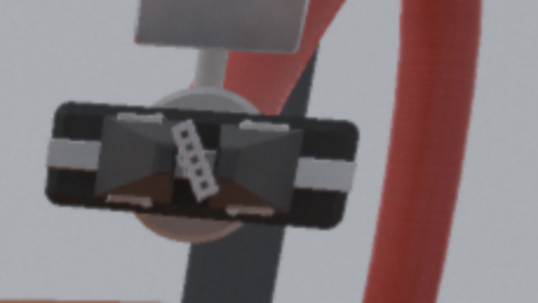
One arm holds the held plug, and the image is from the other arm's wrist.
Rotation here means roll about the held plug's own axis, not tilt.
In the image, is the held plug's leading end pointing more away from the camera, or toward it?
toward
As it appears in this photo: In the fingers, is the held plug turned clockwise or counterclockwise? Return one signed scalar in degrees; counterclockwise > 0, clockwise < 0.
29
